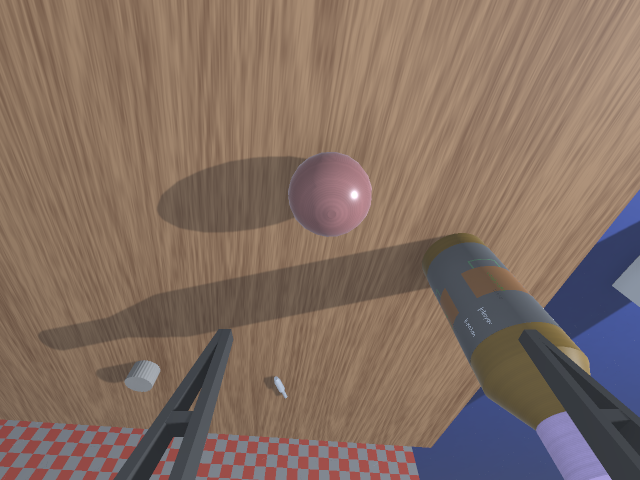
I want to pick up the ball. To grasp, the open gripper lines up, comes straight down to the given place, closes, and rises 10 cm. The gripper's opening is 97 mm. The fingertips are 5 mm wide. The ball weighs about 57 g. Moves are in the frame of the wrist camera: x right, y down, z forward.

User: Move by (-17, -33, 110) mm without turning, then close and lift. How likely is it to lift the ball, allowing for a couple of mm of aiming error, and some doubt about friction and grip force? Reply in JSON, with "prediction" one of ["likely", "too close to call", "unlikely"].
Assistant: {"prediction": "unlikely"}

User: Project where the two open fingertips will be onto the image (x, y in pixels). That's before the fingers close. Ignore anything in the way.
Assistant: (254, 237) and (390, 238)

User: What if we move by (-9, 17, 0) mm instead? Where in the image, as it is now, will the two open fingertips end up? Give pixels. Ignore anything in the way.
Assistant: (205, 385) and (494, 384)

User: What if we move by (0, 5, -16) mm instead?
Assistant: (215, 372) and (559, 371)

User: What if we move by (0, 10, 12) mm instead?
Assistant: (241, 350) and (499, 350)

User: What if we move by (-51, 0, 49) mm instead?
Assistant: (159, 302) and (352, 302)
